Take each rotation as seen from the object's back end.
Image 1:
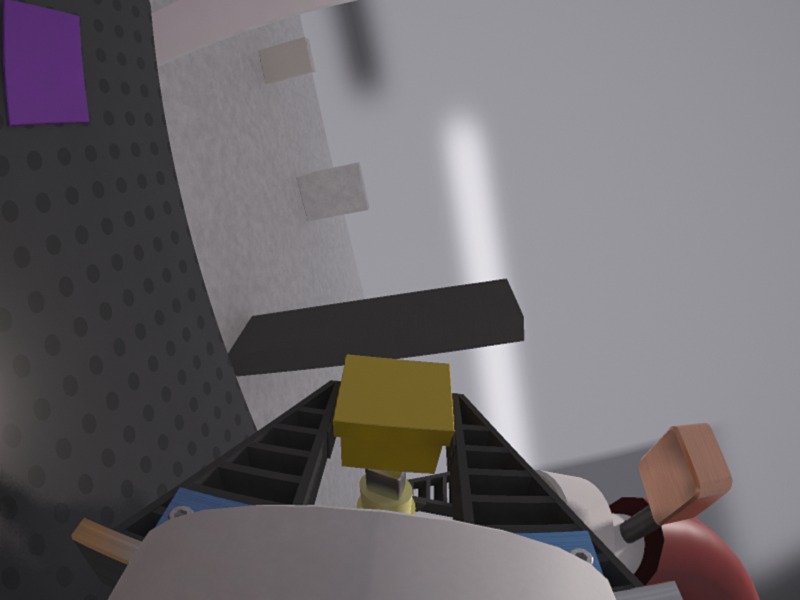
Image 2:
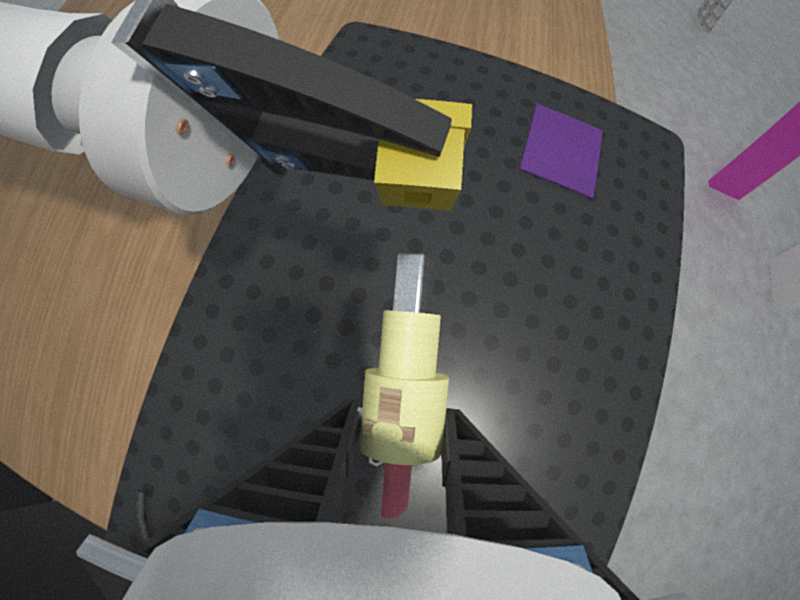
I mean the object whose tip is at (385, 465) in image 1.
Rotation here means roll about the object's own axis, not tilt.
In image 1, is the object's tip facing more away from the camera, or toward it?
Toward

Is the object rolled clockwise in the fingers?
No

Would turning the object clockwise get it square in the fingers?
Yes
